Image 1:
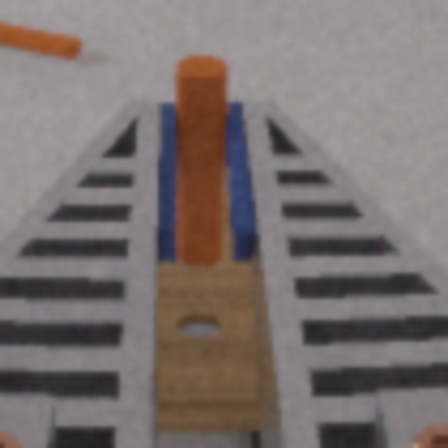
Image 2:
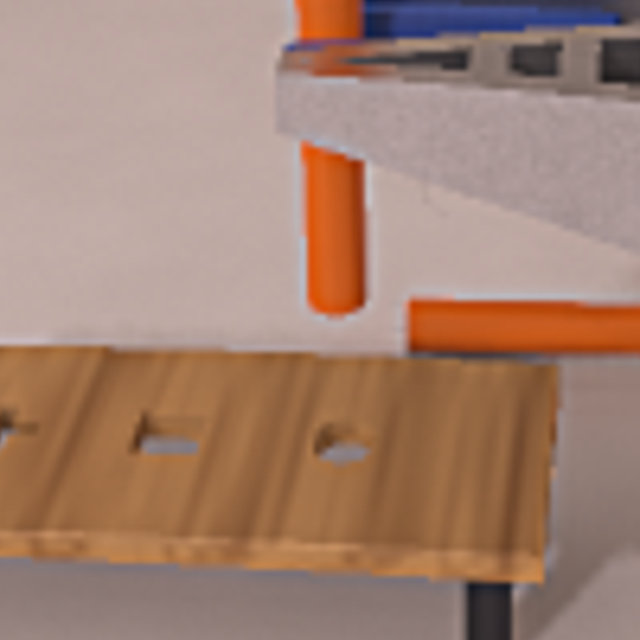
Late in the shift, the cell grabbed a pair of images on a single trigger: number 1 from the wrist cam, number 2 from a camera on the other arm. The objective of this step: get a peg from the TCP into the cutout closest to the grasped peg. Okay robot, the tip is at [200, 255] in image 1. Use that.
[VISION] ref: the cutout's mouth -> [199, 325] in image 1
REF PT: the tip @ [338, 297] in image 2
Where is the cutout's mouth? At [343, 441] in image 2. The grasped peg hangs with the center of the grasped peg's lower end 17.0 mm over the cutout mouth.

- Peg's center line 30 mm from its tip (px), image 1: [201, 105]
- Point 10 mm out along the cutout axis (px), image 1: [199, 285]
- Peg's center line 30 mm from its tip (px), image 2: [329, 12]
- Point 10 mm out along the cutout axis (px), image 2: [340, 357]
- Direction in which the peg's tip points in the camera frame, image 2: [0.00, 0.70, 0.71]
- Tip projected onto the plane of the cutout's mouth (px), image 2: [343, 441]
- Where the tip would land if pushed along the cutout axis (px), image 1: [199, 325]
